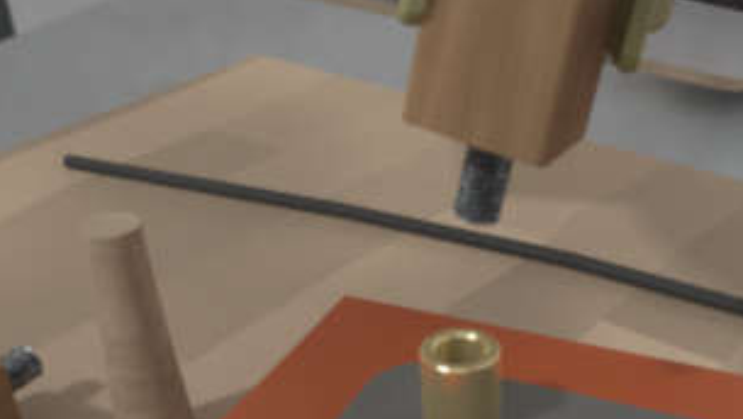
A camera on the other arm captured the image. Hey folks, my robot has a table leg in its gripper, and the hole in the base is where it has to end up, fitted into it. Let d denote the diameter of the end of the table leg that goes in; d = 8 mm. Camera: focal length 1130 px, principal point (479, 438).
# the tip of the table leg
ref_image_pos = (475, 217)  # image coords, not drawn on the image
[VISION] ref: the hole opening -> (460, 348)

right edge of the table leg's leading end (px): (498, 221)
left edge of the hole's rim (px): (434, 348)
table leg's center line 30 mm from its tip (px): (519, 29)
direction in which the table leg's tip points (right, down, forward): [-0.22, 0.83, 0.52]
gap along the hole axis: 27.2 mm
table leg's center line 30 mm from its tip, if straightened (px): (474, 28)
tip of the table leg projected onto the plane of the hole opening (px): (477, 358)
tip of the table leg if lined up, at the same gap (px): (457, 207)

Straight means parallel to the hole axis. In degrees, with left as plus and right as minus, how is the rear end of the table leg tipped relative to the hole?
-13°

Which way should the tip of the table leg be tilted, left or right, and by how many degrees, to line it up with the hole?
Right, 13 degrees

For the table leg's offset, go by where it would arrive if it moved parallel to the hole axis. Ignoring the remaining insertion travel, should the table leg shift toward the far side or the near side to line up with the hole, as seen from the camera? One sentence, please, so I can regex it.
It should shift toward the far side.

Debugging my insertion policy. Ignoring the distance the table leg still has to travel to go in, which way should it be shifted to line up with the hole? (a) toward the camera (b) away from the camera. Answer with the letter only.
b
